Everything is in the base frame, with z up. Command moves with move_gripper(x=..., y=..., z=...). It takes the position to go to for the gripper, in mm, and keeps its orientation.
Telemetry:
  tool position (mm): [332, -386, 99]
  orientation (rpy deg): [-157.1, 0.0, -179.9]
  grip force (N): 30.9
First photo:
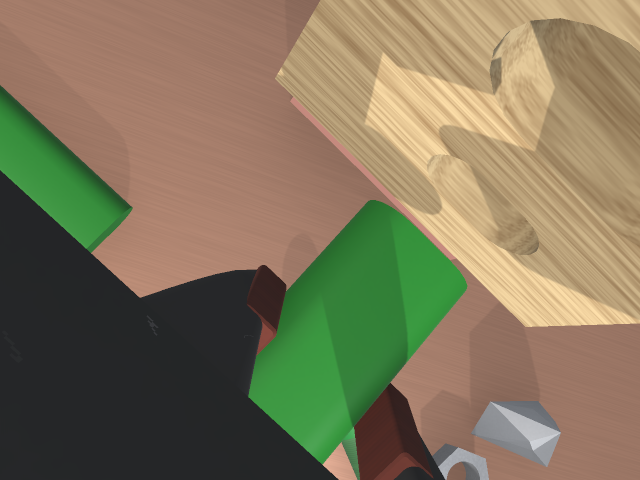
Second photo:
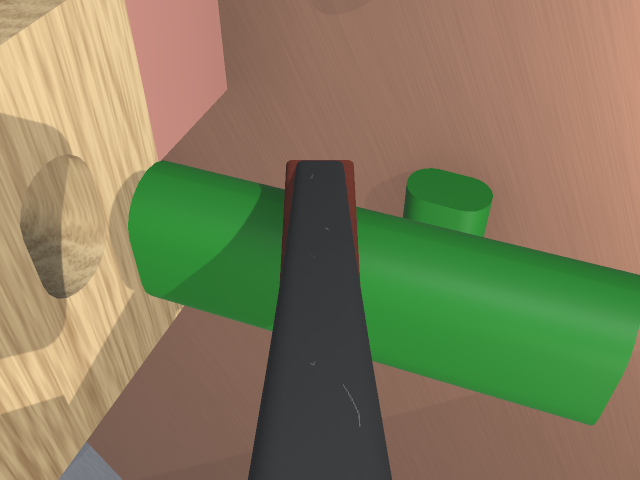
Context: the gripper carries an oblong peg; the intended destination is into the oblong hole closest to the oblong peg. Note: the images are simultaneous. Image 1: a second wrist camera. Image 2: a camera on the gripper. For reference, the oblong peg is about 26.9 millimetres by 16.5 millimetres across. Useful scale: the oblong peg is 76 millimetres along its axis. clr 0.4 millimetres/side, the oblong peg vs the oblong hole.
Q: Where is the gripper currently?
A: [332, -386, 99]
